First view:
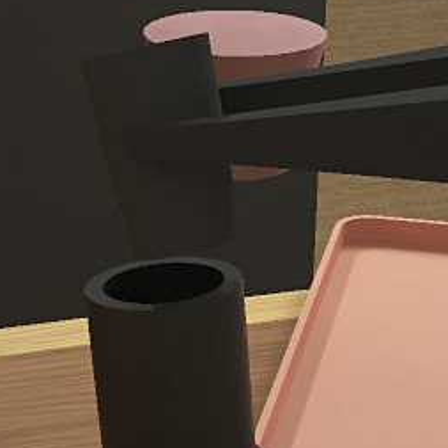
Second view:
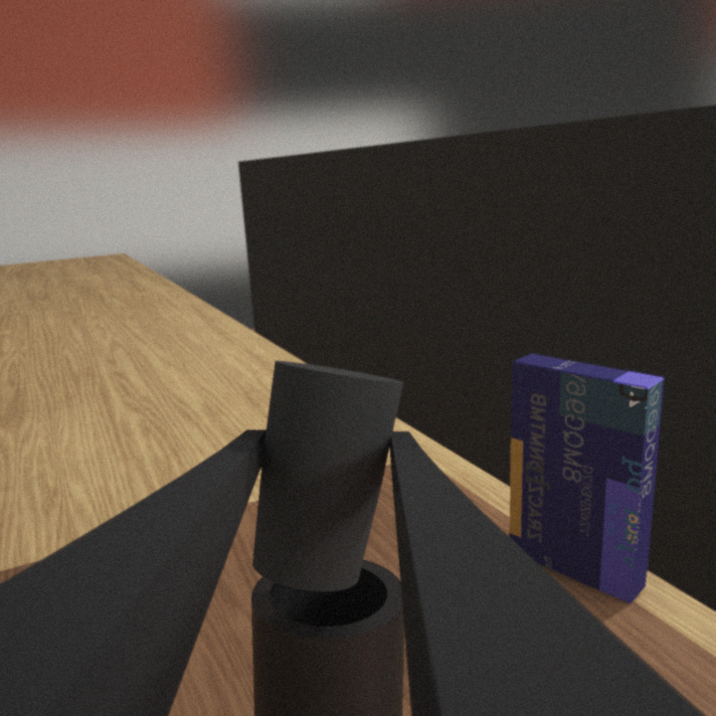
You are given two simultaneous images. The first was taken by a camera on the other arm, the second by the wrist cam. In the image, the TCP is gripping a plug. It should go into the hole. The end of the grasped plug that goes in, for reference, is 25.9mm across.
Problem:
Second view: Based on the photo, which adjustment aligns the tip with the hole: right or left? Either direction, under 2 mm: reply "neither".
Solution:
Right

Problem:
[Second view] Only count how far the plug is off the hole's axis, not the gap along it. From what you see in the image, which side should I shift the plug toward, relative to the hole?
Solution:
The right

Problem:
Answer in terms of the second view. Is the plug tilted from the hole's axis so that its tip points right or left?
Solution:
Left

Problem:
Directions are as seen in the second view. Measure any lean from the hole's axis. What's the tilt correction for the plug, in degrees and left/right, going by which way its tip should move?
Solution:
10° right

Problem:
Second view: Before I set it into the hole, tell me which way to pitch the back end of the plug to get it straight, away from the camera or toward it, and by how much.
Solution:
Toward the camera by 9°

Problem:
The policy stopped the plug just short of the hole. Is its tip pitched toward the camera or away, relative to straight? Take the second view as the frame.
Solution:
Its tip is pitched toward the camera.

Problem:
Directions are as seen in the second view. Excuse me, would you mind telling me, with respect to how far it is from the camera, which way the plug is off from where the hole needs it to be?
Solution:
Too near the camera

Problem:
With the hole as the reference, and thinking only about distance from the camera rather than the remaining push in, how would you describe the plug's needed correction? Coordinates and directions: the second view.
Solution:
Further from the camera
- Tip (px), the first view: (187, 247)
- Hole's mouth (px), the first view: (163, 282)
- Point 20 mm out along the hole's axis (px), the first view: (155, 193)
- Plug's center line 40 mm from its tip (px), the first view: (146, 59)
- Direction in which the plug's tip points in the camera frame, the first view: [0.22, 0.96, 0.15]
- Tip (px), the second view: (305, 569)
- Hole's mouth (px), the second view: (328, 591)
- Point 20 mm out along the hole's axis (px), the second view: (328, 508)
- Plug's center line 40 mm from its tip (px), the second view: (337, 384)
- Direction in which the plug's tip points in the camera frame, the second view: [-0.17, 0.99, 0.02]
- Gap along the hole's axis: 9.2 mm
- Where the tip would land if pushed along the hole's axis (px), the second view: (306, 608)
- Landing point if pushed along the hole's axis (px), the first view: (191, 288)
